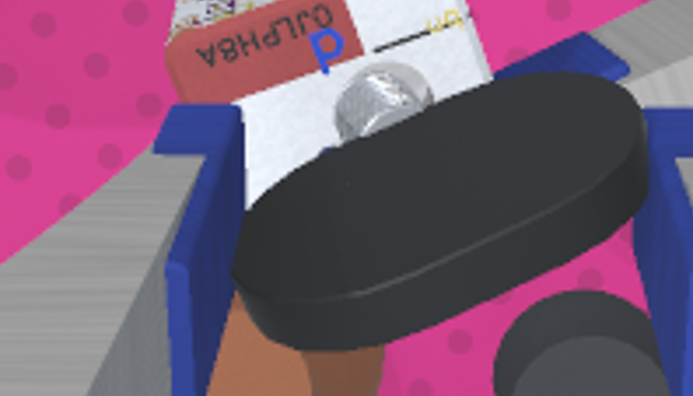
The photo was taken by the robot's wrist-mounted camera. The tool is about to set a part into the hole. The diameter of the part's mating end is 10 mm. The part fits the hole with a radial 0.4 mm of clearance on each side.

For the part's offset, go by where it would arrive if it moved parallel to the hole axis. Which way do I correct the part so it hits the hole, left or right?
right

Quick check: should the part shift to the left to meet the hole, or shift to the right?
It should shift to the right.

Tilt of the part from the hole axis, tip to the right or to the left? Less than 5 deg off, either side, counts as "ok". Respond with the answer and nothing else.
Left

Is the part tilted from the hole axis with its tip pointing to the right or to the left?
Left

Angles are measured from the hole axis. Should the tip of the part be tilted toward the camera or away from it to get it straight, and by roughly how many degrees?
Away from the camera, 2°

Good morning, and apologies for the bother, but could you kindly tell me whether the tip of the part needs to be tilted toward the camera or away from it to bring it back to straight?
Away
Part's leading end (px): [373, 110]
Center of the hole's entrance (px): [387, 105]
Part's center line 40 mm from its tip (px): [488, 262]
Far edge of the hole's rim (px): [394, 148]
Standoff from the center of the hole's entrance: 2 mm
